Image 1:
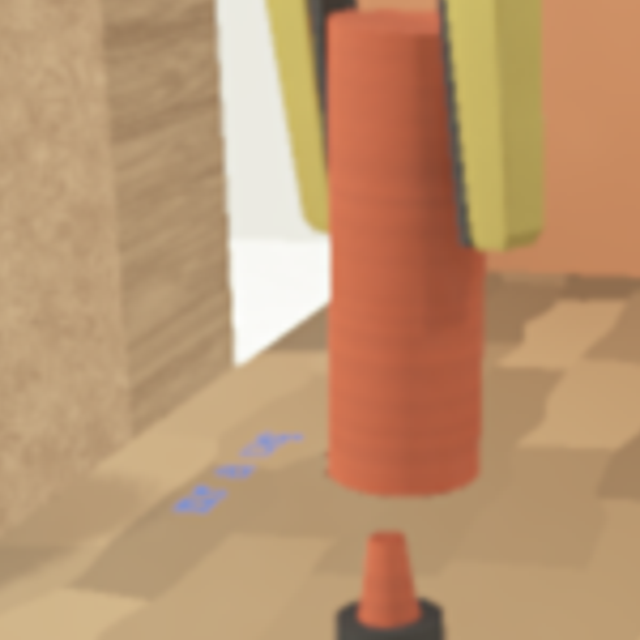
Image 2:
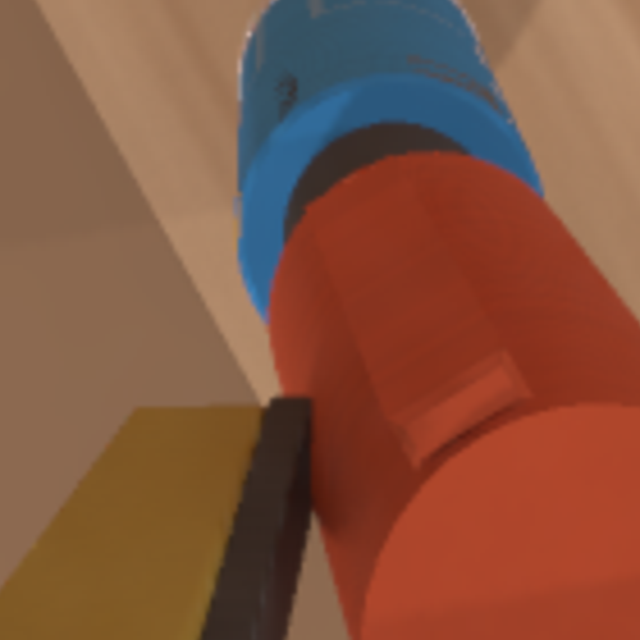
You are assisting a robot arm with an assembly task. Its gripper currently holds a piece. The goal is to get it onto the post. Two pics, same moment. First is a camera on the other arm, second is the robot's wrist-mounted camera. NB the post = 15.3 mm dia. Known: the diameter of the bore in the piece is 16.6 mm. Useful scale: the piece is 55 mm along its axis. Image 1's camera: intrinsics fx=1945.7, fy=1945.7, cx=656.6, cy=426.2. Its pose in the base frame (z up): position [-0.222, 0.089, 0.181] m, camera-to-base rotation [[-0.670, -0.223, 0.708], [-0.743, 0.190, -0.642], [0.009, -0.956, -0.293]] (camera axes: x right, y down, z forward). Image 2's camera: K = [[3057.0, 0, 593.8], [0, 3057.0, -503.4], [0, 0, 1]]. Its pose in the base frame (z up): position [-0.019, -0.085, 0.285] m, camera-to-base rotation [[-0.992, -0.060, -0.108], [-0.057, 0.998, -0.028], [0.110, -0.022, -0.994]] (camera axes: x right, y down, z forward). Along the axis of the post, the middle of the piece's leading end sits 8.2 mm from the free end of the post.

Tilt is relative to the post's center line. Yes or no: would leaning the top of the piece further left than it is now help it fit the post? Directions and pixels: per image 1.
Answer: yes
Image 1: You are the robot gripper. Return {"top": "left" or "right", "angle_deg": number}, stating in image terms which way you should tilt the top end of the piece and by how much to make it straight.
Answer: {"top": "left", "angle_deg": 2}
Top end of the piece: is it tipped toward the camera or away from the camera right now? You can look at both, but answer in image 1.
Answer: toward
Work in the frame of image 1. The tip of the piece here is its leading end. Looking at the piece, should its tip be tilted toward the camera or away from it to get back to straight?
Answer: toward
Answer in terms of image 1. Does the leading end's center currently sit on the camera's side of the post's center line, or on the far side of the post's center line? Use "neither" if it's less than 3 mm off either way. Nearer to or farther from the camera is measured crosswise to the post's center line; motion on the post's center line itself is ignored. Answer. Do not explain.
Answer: neither
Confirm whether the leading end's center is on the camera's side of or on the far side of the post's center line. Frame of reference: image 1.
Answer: far side
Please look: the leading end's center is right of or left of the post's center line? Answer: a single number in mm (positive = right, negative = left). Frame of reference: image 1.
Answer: 2
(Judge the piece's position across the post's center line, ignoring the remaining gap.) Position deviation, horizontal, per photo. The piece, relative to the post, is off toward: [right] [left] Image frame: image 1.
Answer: Right
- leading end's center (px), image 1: (404, 470)
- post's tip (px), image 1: (386, 536)
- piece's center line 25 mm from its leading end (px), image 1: (407, 276)
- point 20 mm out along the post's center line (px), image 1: (381, 382)
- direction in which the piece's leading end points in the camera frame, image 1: [-0.06, 0.94, 0.33]
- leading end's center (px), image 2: (427, 311)
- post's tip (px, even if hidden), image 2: (411, 323)
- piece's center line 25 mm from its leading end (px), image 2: (486, 428)
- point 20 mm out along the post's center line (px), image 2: (429, 413)
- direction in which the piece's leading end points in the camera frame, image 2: [-0.17, 0.02, 0.98]
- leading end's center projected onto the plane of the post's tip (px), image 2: (419, 278)
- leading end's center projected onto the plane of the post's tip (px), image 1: (406, 532)
